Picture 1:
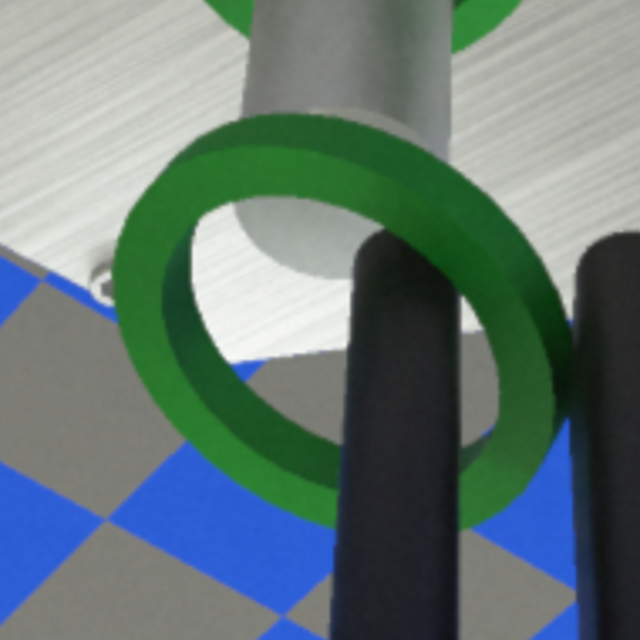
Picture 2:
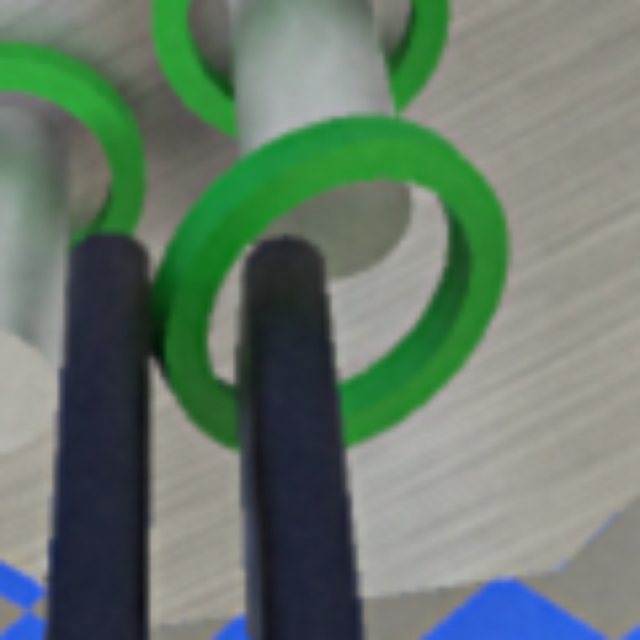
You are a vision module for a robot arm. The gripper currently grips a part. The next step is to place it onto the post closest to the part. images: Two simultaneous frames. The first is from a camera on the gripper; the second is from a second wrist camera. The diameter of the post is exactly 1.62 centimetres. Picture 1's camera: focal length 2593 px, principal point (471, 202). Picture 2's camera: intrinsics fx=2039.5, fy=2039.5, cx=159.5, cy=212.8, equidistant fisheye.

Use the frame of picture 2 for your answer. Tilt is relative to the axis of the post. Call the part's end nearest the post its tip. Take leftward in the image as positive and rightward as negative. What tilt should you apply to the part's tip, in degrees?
-21°
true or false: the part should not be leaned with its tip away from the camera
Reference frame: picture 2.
false
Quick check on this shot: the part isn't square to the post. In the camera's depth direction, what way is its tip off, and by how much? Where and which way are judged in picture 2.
Toward the camera, 5°
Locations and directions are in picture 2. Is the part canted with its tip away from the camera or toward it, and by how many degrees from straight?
Tip toward the camera, 5°
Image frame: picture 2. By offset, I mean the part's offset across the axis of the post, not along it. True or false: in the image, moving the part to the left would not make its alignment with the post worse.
False
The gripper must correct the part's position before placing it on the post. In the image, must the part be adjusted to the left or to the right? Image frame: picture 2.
To the right
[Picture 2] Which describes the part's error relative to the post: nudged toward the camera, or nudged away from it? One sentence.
It's nudged toward the camera.
